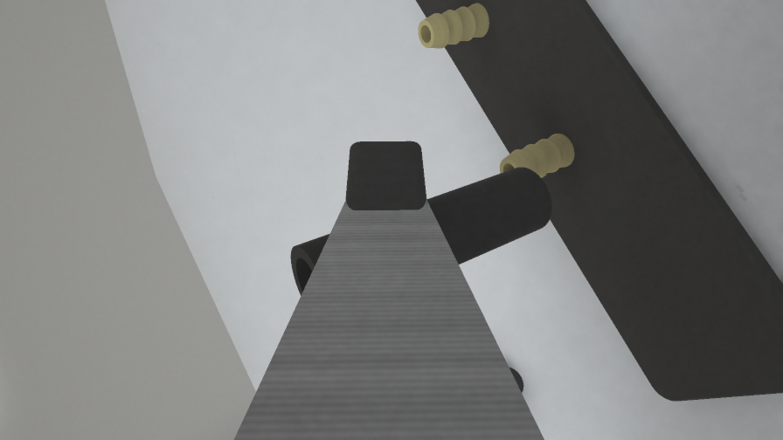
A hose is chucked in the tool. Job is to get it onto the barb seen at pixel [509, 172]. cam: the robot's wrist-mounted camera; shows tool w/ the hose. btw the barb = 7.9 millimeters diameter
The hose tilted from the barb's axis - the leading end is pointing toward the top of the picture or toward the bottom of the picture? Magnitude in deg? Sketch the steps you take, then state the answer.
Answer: Leading end at (527, 198)
10 mm back along its center line: (486, 214)
If it were straight, that would be at (485, 218)
The difference has a component of 2.7 px toward the top of the picture
At about 5.78 px/mm, that's 2.7 / 5.78 = 0.5 mm
Its back end leans asin(0.5 / 10) = 3° that way, so its leading end points toward the bottom of the picture
Final answer: down, 3°
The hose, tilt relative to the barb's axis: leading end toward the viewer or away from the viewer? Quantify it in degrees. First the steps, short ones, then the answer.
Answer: If it were straight, the hose would be seen about 51° from end-on
It's seen about 48° from end-on
Its back end leans 51 - 48 = 3° toward the viewer, so its leading end points away from the viewer
Final answer: away, 3°
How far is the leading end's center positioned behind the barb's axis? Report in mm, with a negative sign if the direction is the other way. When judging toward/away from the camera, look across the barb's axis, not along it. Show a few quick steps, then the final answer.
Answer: Leading end at (527, 198), barb at (509, 172)
Gap along the axis ≈ 9.7 mm
Pushed straight on, it lands at (564, 181)
Its miss has a component of 46.5 px toward the viewer
Scale that way ≈ 3.34 px/mm
Offset = 46.5 / 3.34 = 13.9 mm
Final answer: -13.9
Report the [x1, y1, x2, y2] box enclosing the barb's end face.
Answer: [499, 158, 519, 185]
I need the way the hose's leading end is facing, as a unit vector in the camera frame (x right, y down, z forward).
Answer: [0.83, -0.30, 0.46]
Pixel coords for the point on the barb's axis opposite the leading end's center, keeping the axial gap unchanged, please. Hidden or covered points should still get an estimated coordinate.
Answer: (474, 187)
